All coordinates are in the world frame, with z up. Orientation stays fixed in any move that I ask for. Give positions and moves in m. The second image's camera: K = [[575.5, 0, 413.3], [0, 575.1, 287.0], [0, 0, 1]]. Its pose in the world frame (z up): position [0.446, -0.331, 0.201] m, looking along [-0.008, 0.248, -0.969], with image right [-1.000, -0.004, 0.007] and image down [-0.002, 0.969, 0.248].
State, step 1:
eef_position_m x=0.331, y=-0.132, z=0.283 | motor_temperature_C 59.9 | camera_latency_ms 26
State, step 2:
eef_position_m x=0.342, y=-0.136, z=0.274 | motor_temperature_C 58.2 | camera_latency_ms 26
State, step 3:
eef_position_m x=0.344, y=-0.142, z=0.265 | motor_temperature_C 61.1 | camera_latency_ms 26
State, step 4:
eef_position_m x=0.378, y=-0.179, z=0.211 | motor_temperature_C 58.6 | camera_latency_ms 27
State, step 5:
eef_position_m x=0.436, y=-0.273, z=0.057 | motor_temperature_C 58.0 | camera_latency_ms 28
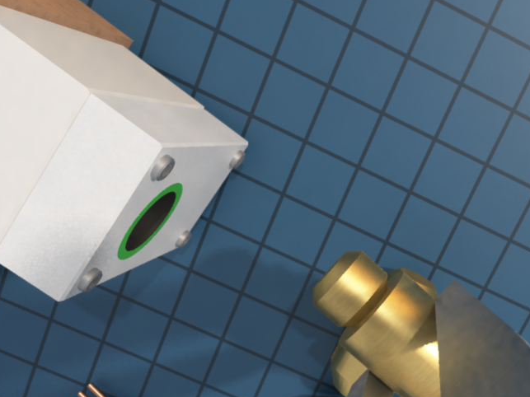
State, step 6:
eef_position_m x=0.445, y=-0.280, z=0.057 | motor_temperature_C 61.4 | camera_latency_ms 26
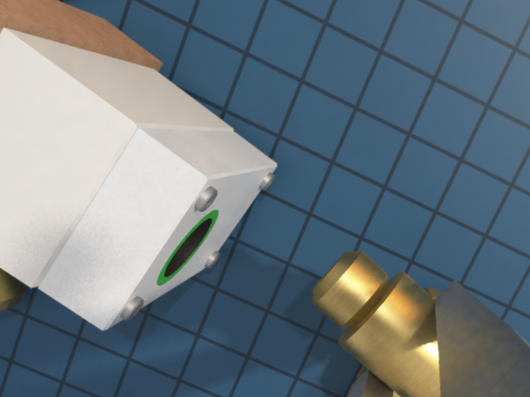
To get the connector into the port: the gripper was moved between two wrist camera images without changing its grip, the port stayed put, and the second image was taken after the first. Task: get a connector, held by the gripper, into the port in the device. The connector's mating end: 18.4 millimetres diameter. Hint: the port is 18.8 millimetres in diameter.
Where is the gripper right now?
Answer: x=0.445, y=-0.280, z=0.057
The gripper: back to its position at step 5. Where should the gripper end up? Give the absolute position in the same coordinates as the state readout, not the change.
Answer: x=0.436, y=-0.273, z=0.057
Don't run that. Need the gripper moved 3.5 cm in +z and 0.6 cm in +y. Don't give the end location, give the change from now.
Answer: x=0.000, y=0.006, z=0.035
